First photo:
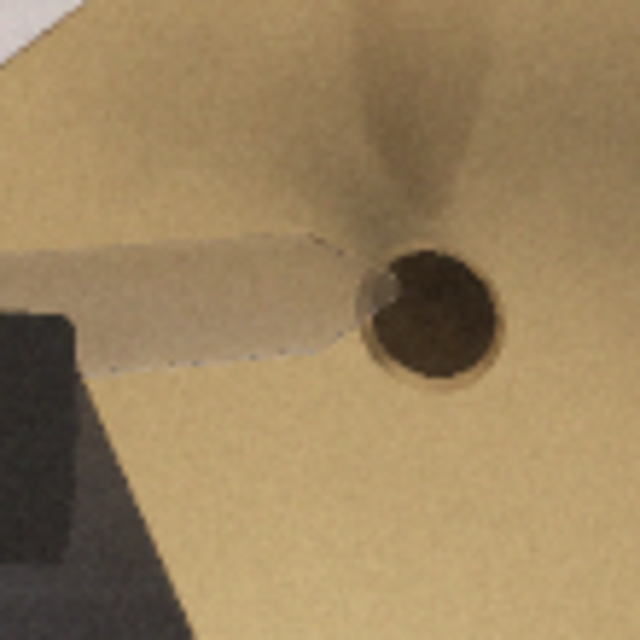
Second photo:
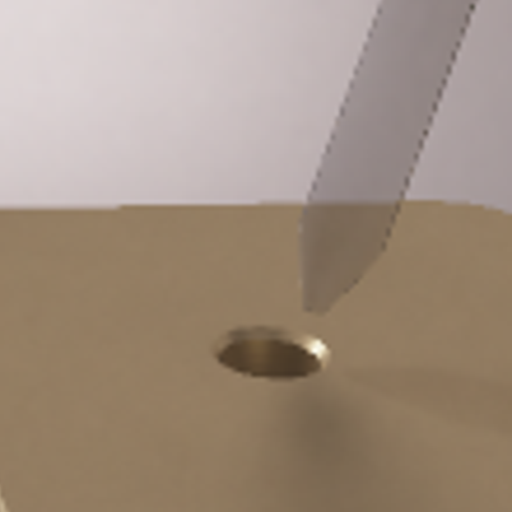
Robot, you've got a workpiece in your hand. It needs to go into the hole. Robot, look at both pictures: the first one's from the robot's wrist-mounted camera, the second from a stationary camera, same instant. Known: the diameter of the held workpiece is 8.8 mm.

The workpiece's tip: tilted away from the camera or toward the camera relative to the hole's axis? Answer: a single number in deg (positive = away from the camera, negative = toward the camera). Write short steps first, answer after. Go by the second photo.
If it were straight, the workpiece would be seen about 65° from end-on
It's seen about 97° from end-on
Its tail end leans 97 - 65 = 32° away from the camera, so its tip points toward the camera
Answer: -32

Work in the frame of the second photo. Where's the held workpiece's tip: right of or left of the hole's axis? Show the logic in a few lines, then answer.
Tip at [312, 313], hole at [270, 352]
Gap along the axis ≈ 4.4 mm
Pushed straight in, it lands at [308, 353]
Its miss has a component of 38.2 px right
Scale that way ≈ 10.1 px/mm
Offset = 38.2 / 10.1 = 3.8 mm
Answer: right

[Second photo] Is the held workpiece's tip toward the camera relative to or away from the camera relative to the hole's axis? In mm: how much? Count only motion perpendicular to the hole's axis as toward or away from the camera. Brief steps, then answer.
The second photo: tip at [312, 313], hole at [270, 352]
The first photo: tip at [389, 285], hole at [429, 317]
Let g be the gap along the axis, d the offset away from the second photo's camera, and s the offset to the right in the second photo
s ≈ 3.8 mm
In the second photo it looks 4.3 mm out along the axis: 0.9 g + 0.43 d = 4.3
In the first photo it looks 0.6 mm out along the axis: 0.36 g + 0.84 d - 0.4 s = 0.6
Solving: g = 4.5 mm, d = 0.6 mm
Answer: 0.6 mm away
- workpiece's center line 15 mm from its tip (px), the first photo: [227, 299]
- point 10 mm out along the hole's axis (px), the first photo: [392, 350]
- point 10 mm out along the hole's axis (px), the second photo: [279, 261]
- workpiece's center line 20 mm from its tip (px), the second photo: [382, 125]
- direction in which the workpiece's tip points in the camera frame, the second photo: [-0.35, 0.93, -0.08]
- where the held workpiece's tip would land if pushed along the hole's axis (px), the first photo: [405, 272]
